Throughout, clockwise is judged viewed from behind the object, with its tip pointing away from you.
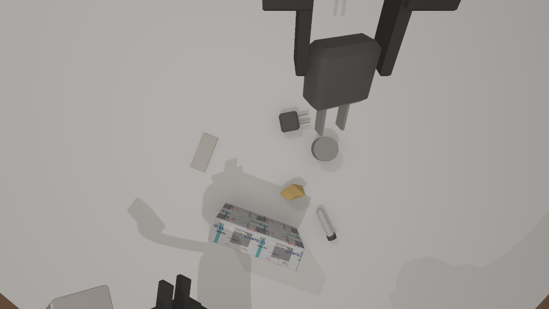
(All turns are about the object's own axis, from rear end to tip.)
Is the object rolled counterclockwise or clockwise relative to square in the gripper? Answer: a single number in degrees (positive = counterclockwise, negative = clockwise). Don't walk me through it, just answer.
+21
